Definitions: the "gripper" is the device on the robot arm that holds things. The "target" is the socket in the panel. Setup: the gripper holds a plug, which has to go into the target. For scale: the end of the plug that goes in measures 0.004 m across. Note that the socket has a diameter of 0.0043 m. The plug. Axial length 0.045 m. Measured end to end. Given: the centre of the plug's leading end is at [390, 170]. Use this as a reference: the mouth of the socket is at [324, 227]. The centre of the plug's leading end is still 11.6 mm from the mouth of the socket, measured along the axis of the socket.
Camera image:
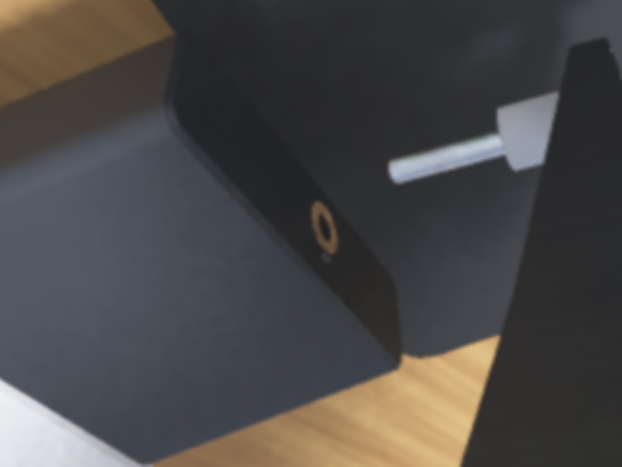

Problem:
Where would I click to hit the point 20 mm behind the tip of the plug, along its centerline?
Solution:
[521, 135]
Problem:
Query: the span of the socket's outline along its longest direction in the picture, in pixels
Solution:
30 px
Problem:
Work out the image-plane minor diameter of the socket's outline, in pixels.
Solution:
11 px
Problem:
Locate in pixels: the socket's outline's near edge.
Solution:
[319, 229]
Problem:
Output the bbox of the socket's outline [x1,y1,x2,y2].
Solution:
[317, 213, 331, 242]
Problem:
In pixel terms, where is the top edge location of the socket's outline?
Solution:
[319, 213]
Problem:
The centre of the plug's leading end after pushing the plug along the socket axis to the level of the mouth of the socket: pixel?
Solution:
[318, 199]
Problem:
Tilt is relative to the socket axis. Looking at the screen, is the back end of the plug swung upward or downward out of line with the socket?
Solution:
downward
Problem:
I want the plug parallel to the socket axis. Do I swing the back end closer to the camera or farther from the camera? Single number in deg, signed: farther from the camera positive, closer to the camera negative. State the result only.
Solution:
+5
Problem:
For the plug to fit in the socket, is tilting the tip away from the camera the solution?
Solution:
No
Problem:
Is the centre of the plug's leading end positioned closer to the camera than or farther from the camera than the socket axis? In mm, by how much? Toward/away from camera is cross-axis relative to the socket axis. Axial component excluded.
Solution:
Farther, 1.2 mm
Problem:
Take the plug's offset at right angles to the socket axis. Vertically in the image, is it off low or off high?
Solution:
High
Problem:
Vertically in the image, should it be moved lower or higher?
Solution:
Lower
